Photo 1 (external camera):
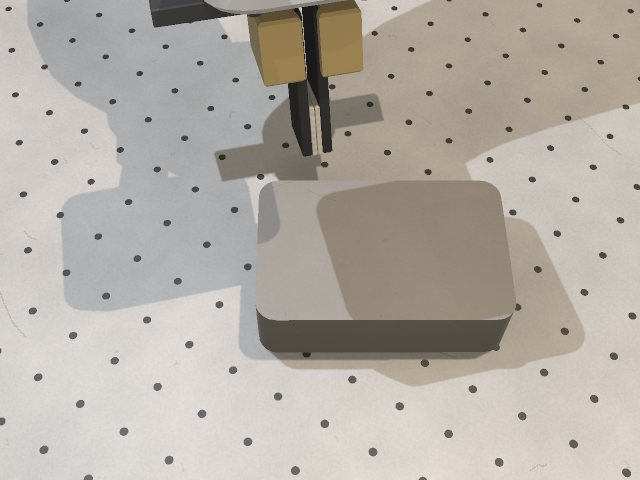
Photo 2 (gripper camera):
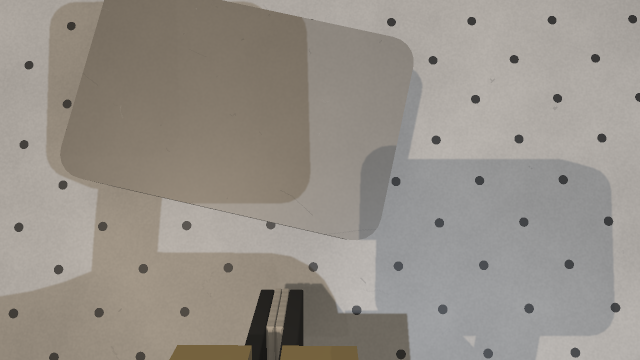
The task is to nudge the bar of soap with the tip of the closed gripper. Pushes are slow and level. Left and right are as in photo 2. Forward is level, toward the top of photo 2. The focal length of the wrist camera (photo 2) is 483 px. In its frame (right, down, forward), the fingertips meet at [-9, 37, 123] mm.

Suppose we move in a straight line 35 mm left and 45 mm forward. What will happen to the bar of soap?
It slides, and turns clockwise by about 25° (seen from above).
